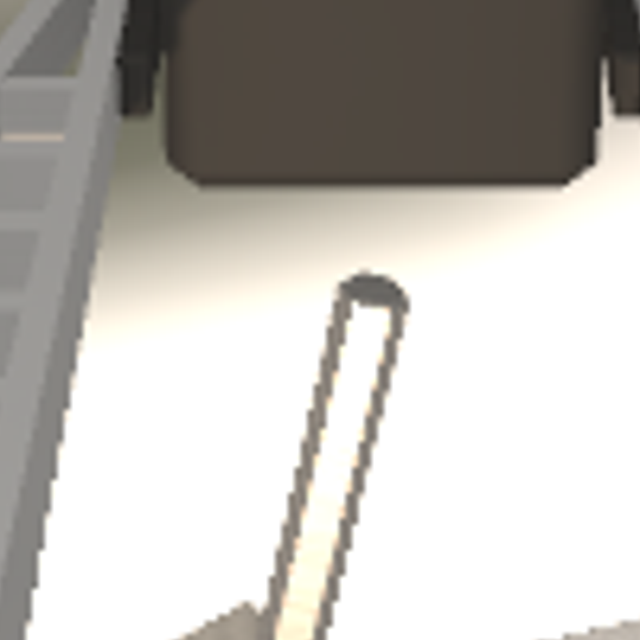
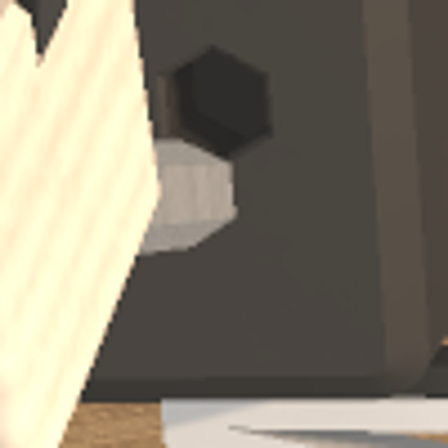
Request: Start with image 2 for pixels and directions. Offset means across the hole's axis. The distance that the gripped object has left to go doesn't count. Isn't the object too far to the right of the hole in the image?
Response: Yes
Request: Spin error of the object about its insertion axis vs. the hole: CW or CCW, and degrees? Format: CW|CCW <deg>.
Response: CCW 4
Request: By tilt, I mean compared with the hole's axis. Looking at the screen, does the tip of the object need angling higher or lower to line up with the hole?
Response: Higher
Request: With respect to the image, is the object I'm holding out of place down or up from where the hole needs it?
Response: down
